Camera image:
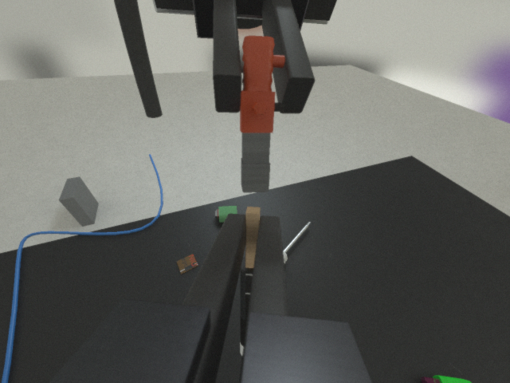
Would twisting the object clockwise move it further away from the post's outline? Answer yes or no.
No
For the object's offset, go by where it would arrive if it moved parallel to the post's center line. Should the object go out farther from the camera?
No
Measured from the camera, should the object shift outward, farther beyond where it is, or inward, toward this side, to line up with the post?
Inward
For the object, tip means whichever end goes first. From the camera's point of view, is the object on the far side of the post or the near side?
The far side
